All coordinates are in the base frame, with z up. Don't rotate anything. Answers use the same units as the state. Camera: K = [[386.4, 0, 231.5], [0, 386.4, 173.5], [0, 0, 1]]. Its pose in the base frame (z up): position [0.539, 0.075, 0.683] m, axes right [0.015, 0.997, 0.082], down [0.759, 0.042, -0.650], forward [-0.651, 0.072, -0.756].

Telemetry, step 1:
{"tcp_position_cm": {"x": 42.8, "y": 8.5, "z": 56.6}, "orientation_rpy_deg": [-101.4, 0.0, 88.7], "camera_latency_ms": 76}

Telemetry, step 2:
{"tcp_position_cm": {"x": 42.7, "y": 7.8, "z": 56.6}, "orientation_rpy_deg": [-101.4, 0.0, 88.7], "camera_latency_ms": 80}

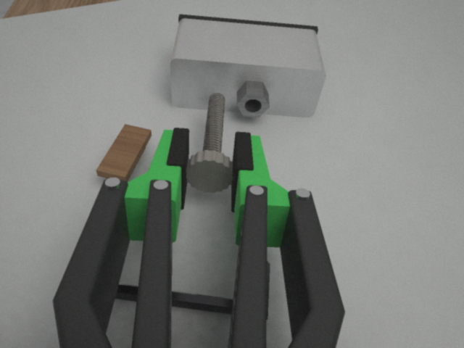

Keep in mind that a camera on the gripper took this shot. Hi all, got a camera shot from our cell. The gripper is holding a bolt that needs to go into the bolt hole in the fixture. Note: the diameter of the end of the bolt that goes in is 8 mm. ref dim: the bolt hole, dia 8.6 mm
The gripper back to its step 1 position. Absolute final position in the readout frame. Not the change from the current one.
{"x": 42.8, "y": 8.5, "z": 56.6}
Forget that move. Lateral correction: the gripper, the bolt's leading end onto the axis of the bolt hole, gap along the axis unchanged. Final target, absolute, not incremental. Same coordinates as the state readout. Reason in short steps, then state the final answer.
Now at {"x": 42.7, "y": 7.8, "z": 56.6}
Move by {"x": 0.1, "y": 1.8, "z": -0.6}
x: 42.7 + 0.1 = 42.8
y: 7.8 + 1.8 = 9.6
z: 56.6 - 0.6 = 56.0
=> {"x": 42.8, "y": 9.6, "z": 56.0}
